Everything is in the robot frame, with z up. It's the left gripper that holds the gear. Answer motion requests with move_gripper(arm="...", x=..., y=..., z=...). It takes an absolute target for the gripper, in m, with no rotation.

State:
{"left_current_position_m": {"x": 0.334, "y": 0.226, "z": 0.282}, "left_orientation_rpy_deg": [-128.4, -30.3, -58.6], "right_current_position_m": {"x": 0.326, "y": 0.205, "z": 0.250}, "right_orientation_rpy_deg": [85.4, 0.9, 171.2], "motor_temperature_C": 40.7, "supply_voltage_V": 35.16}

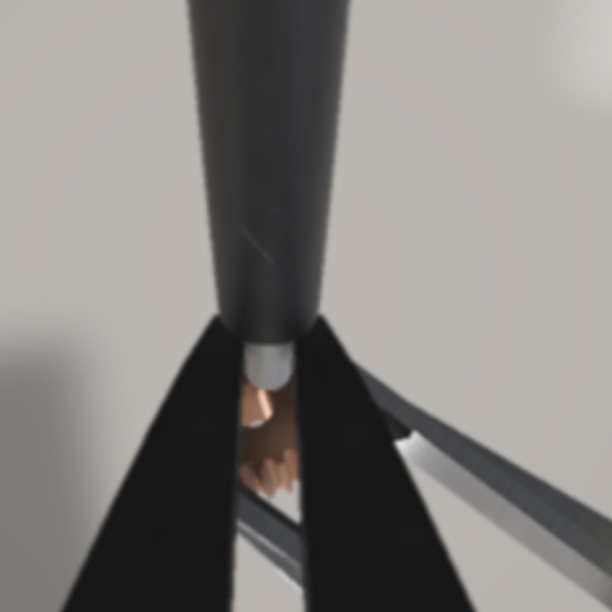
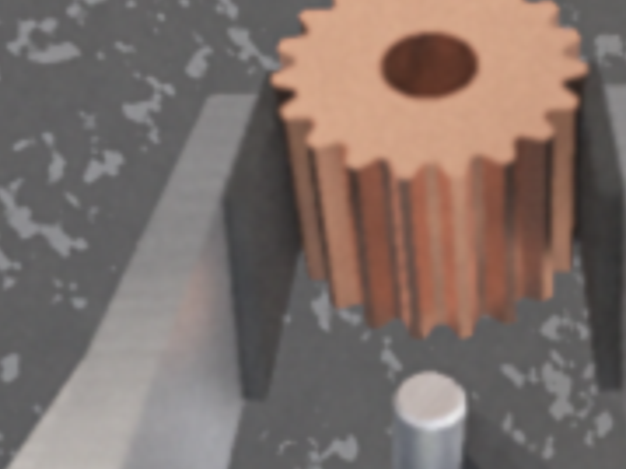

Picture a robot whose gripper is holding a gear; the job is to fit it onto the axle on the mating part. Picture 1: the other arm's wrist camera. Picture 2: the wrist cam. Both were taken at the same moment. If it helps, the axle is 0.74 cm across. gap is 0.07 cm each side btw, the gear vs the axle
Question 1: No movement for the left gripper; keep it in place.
move_gripper(arm="left", x=0.334, y=0.226, z=0.282)

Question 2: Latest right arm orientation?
[85.4, 0.9, 171.2]
